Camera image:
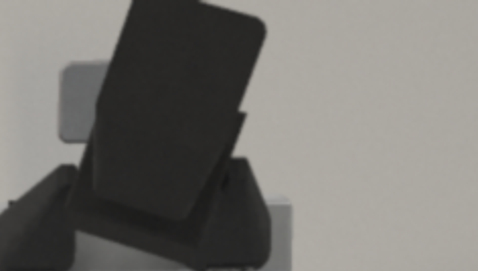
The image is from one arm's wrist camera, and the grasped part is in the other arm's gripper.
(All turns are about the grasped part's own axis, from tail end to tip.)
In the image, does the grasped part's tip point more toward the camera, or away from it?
toward
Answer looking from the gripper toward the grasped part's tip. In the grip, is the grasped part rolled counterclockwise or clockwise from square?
counterclockwise
